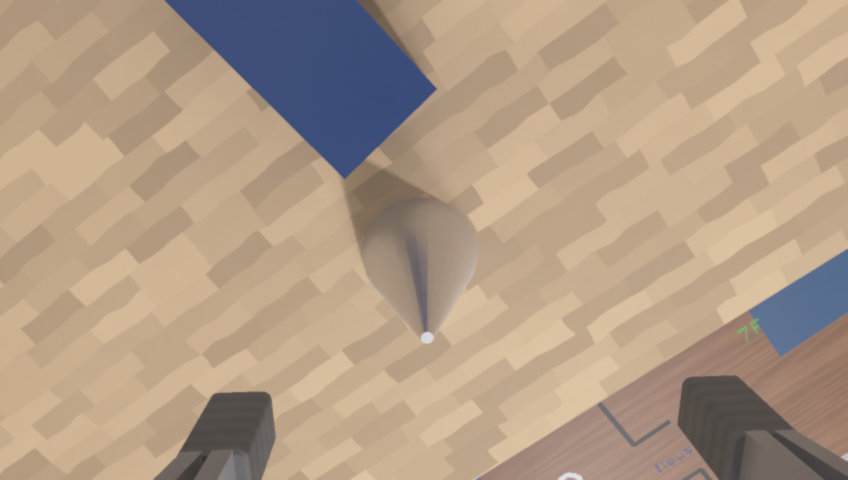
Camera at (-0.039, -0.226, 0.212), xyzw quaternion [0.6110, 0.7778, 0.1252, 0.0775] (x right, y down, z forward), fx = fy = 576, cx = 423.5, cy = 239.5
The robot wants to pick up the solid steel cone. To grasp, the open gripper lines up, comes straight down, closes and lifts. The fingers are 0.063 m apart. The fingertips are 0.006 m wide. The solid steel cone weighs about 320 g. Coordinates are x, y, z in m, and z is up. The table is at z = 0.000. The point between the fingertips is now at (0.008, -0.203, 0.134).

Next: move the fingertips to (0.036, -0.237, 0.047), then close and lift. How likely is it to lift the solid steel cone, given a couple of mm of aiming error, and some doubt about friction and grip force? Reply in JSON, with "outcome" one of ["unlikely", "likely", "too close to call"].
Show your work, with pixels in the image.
Open fingertips: (208, 304) and (414, 298)
Their height above the table: 0.047 m
Way in: a finger hits the solid steel cone at (432, 334).
Answer: {"outcome": "unlikely"}

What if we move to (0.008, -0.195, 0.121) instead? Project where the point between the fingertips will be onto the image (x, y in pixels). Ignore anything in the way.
(510, 374)

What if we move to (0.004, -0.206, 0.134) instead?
(468, 381)
